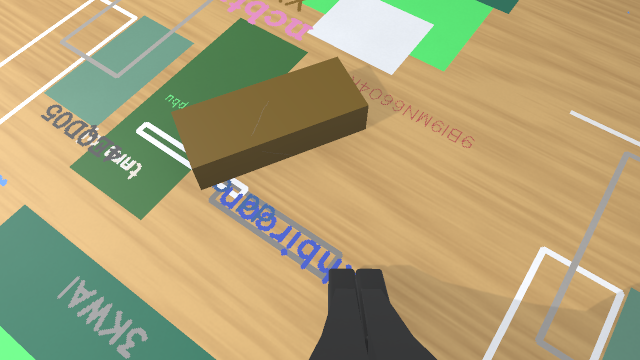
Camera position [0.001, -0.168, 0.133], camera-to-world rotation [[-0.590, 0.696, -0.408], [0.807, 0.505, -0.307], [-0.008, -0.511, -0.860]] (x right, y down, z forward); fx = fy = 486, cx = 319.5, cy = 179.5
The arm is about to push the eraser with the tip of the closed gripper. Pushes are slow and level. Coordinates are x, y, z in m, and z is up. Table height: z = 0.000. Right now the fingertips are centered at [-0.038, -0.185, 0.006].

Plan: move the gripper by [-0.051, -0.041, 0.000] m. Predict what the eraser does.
It slides, and turns counterclockwise by about 25° (seen from above).

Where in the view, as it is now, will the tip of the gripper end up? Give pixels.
[339, 99]

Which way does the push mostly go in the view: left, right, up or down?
up
